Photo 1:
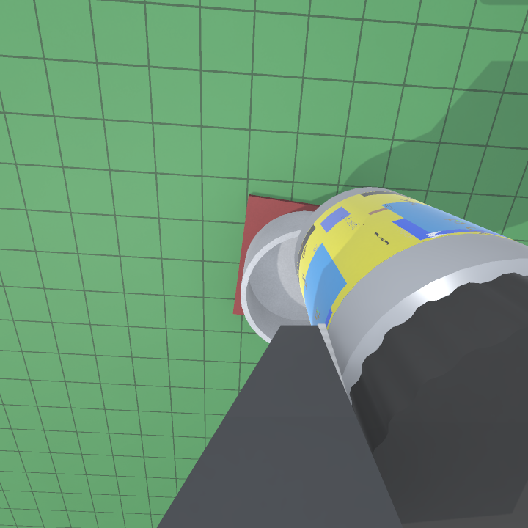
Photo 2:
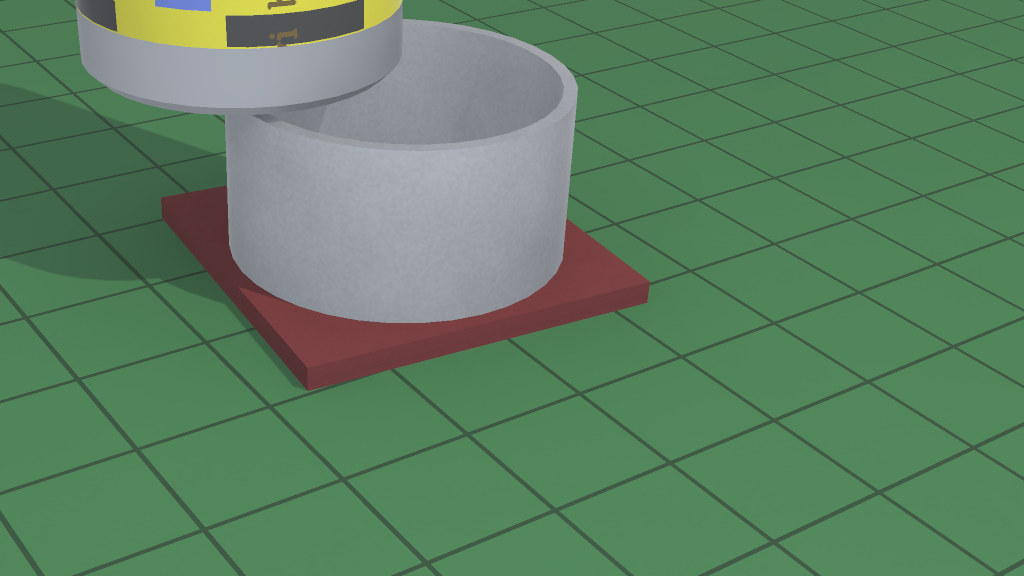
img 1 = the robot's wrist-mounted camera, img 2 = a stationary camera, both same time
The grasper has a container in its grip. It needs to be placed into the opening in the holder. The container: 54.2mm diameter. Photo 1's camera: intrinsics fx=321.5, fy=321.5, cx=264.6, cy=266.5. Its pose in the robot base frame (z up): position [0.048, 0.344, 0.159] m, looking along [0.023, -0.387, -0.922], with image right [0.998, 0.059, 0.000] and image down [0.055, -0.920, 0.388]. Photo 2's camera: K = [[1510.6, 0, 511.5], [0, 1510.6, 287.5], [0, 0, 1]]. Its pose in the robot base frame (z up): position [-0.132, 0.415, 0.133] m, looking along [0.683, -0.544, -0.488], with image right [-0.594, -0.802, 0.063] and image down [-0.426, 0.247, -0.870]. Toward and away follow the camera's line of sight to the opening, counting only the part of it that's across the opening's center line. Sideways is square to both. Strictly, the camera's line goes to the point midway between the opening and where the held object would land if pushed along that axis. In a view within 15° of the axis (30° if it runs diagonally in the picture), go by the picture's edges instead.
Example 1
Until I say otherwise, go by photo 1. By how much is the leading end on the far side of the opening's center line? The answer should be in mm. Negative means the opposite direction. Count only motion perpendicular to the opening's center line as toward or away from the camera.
-9
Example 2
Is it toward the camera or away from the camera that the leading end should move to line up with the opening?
Away
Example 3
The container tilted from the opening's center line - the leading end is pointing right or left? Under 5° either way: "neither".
neither
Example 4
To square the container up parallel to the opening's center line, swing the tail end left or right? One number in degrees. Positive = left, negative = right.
1
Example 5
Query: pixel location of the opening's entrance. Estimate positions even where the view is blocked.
(310, 296)
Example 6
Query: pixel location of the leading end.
(360, 254)
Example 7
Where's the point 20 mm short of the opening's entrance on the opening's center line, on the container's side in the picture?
(317, 321)
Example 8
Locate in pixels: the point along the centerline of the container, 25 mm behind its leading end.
(382, 279)
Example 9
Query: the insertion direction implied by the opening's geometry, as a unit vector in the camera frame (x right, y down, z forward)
[0.00, -0.39, 0.92]
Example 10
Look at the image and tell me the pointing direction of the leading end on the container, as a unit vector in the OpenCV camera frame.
[-0.02, -0.38, 0.92]
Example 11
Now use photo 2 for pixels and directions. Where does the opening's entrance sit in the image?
(402, 78)
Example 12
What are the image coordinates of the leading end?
(244, 60)
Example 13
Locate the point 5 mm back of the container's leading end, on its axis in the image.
(243, 32)
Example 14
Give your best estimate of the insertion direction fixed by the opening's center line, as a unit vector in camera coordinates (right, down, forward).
[-0.06, 0.87, 0.49]
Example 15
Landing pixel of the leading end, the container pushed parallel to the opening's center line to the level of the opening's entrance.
(244, 64)
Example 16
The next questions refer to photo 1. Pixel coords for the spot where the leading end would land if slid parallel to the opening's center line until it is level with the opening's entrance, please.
(359, 253)
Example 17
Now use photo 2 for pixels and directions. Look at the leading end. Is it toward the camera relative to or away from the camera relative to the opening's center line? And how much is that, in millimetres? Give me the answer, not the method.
Away, 5 mm
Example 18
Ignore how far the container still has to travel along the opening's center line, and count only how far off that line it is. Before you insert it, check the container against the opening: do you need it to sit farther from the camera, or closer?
Closer
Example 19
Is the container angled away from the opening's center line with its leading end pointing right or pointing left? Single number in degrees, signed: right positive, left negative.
1
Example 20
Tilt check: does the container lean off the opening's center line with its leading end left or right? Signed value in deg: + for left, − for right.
-1
